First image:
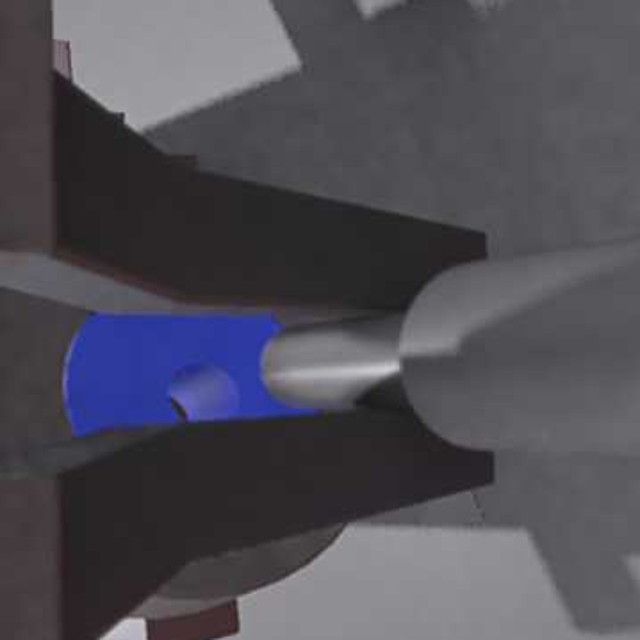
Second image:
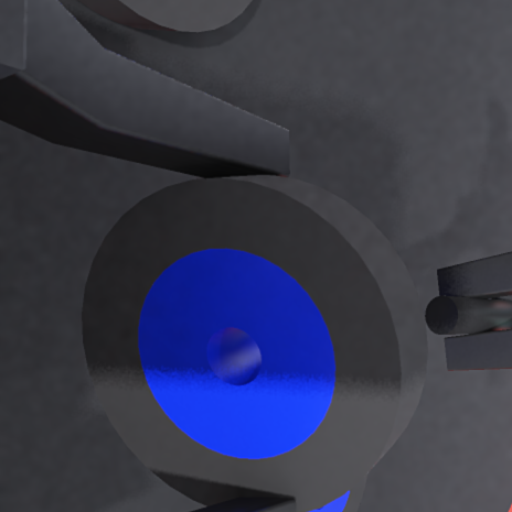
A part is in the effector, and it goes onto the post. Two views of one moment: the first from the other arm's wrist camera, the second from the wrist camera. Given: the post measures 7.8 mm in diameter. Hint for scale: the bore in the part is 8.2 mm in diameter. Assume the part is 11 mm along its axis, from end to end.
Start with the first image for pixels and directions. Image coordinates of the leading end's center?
[204, 395]
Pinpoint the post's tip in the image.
[305, 366]
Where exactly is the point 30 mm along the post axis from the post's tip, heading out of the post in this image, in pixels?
[183, 373]
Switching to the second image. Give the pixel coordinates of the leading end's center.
[278, 334]
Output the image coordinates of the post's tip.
[441, 315]
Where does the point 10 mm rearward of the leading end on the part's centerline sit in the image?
[236, 355]
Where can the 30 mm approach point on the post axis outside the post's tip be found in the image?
[335, 313]
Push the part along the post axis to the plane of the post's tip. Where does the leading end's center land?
[423, 331]
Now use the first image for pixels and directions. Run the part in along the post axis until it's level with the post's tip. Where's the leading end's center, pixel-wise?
[355, 392]
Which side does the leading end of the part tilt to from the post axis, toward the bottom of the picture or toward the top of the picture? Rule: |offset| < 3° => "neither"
Up
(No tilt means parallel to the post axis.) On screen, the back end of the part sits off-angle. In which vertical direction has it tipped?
Down
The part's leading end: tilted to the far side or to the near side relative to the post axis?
Far side
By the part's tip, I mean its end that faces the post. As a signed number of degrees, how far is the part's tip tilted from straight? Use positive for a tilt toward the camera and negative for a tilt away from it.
-12°
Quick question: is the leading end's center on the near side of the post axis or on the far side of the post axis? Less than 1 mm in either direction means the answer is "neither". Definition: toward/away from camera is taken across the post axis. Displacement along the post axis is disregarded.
Far side
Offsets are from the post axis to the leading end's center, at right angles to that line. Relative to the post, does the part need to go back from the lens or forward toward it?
Forward toward the lens, 5 mm.
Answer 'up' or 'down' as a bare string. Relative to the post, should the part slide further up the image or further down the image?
up
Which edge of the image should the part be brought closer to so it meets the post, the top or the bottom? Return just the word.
top
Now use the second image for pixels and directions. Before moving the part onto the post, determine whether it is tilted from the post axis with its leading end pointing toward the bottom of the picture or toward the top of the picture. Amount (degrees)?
Up, 15°
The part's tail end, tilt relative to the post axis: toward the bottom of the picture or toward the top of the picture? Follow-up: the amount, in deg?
Down, 15°
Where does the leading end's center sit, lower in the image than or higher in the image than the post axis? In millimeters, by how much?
Lower, 3 mm
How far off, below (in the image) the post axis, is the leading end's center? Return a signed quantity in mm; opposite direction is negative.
3
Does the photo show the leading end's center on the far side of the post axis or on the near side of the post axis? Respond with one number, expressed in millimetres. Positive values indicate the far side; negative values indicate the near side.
4
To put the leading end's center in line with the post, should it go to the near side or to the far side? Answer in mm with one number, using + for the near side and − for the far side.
4
